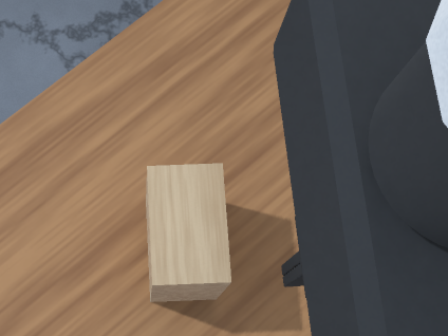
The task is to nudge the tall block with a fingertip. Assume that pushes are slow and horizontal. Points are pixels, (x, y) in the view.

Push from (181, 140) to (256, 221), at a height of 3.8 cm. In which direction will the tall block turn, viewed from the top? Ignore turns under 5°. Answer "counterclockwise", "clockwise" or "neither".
clockwise
